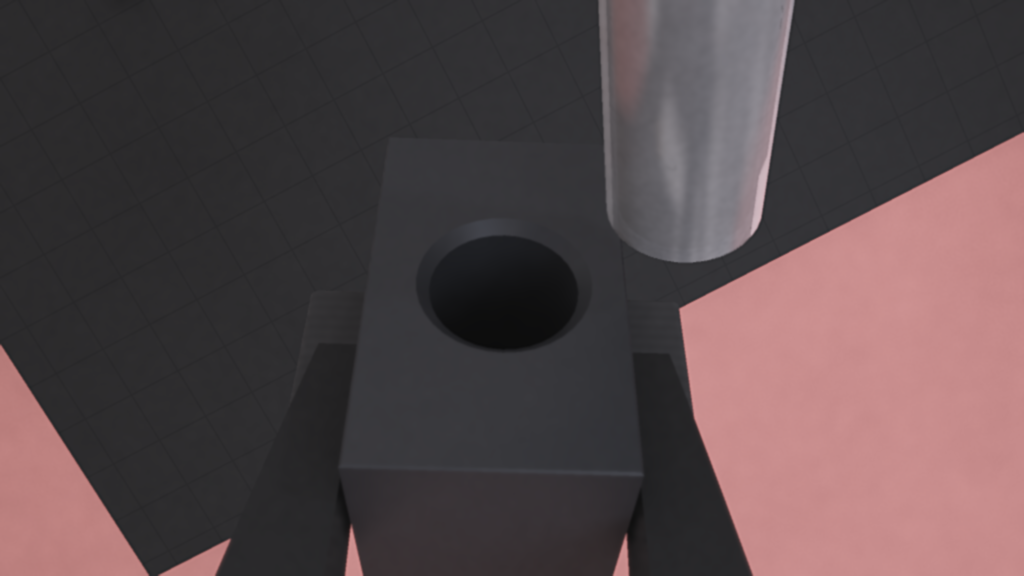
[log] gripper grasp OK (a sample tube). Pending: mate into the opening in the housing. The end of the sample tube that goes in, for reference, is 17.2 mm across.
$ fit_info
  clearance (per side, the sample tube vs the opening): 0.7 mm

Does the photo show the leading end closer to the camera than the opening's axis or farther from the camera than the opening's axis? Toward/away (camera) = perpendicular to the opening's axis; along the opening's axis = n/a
Farther
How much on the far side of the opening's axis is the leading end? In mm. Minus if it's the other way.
4.2
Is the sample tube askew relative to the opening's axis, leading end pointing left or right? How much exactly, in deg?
Right, 8°
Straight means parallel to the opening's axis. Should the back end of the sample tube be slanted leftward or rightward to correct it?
It should be slanted rightward.
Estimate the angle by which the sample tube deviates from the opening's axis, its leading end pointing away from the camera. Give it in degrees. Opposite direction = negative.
3
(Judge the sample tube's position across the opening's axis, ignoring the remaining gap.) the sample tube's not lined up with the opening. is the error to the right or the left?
to the right
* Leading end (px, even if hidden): [683, 210]
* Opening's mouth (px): [504, 281]
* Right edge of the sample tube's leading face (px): [752, 213]
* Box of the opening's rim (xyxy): [428, 227, 579, 341]
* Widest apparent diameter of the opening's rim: 150 px
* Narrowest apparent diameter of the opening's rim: 114 px
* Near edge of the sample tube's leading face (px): [679, 262]
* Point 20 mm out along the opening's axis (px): [509, 158]
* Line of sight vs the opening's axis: 41°
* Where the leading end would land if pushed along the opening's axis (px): [665, 279]
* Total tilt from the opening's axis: 8°
